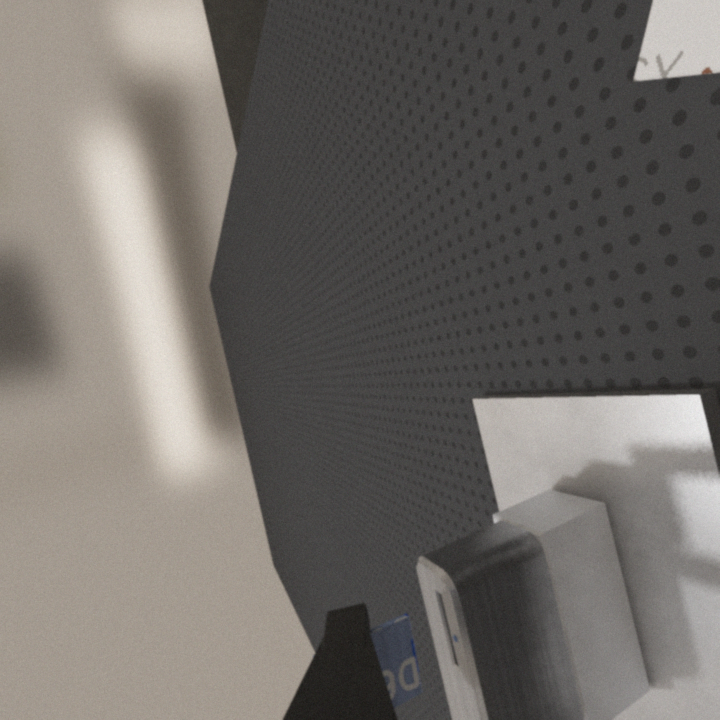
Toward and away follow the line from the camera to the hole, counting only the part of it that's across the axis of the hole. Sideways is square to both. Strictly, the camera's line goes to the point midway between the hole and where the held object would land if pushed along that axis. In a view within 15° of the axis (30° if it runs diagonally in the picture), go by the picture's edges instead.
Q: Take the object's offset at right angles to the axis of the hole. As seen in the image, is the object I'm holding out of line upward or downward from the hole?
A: downward
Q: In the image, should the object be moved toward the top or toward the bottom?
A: Top
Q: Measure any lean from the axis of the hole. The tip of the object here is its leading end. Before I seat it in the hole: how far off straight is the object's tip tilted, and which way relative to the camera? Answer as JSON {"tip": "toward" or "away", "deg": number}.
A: {"tip": "away", "deg": 4}
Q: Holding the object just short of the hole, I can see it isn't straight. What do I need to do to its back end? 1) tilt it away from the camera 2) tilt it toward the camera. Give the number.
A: 1
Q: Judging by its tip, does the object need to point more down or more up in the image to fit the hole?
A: up
